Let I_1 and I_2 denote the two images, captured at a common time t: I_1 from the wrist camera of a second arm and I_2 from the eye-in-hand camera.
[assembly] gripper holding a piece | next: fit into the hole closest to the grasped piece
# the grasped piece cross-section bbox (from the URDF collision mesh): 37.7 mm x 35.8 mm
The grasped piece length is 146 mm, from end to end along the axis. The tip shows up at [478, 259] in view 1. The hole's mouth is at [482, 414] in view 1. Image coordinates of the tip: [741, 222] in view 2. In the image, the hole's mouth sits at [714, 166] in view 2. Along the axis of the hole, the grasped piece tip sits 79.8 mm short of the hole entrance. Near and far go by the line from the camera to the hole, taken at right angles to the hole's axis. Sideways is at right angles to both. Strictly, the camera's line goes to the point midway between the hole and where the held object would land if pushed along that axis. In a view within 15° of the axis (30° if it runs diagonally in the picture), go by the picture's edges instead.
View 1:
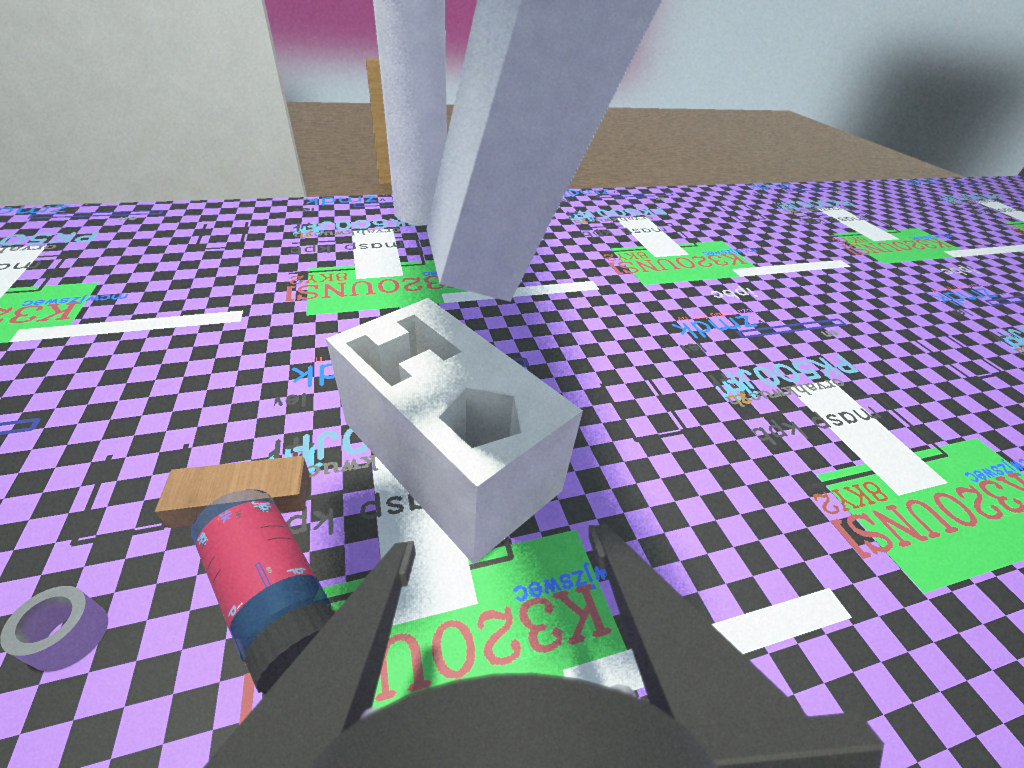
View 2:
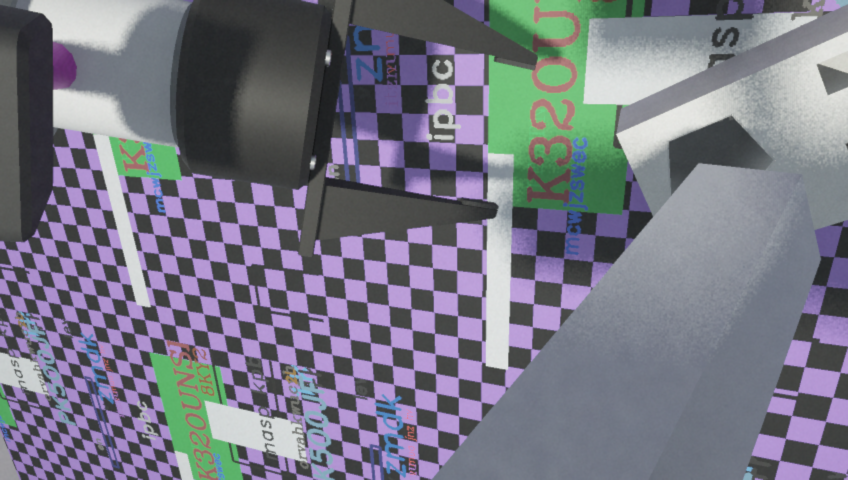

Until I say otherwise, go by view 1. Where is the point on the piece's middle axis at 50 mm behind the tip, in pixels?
[529, 121]

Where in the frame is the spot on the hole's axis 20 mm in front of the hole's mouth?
[484, 382]

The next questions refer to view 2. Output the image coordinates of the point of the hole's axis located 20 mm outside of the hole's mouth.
[721, 180]

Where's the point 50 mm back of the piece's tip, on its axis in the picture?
[680, 324]

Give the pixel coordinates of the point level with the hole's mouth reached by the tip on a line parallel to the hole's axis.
[709, 153]

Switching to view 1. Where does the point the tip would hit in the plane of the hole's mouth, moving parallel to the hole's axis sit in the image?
[473, 420]

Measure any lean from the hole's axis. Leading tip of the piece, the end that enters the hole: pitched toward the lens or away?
Away

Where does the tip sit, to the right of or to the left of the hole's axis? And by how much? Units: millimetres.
Left, 4.0 mm

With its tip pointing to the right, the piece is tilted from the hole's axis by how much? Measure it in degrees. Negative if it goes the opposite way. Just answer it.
-14

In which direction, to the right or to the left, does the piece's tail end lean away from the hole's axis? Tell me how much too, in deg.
Right, 14 deg

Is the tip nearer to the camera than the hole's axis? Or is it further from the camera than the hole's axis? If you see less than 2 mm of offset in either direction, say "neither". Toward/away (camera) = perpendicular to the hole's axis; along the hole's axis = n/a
Nearer

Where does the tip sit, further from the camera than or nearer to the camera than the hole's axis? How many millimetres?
Nearer, 3.8 mm

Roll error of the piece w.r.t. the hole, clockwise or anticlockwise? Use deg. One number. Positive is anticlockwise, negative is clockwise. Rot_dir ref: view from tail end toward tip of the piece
-25

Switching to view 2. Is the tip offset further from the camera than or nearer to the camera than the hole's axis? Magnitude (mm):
Nearer, 5.5 mm
